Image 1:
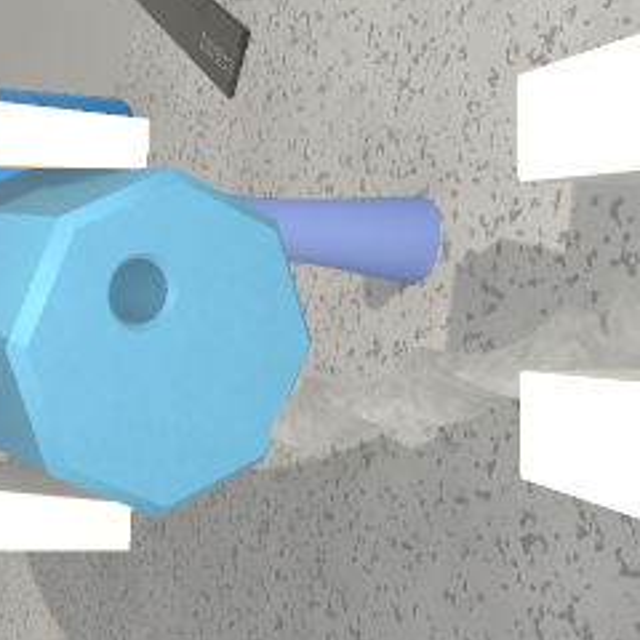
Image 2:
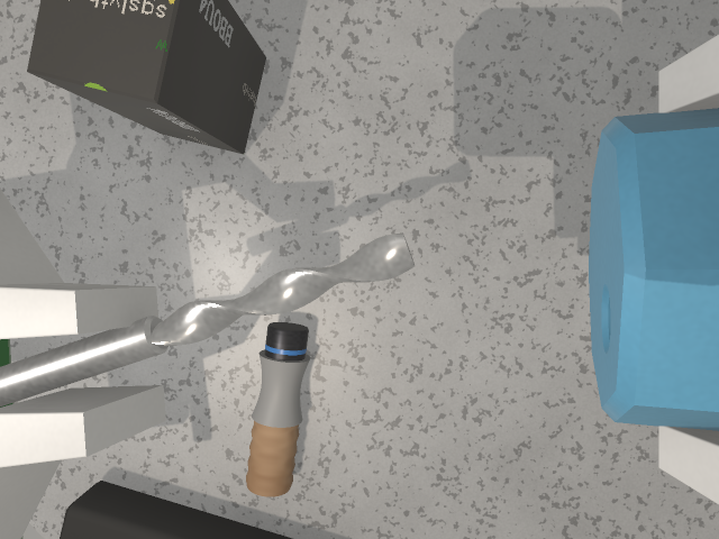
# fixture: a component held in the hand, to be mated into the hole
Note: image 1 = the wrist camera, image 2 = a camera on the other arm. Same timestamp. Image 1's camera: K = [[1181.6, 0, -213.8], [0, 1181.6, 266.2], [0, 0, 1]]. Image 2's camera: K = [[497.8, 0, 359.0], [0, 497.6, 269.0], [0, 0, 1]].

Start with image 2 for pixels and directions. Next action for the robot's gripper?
Tilt the component's rear end 19° up in the image and 10° away from the camera, pivoting on its leading end. Move the component 9 mm down in the image and 1 mm away from the camera. Then slide it straight in.
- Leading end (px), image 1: (292, 416)
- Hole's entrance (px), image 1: (142, 292)
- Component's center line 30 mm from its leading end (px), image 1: (539, 361)
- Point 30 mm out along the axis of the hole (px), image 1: (352, 328)
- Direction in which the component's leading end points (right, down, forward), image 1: [-0.11, 0.24, 0.97]
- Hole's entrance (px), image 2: (605, 318)
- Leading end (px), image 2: (409, 250)
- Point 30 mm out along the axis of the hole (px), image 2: (369, 311)
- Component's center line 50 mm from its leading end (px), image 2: (92, 356)
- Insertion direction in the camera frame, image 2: [0.94, 0.00, -0.34]
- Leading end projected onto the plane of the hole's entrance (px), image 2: (606, 247)
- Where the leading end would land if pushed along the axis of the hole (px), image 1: (135, 371)
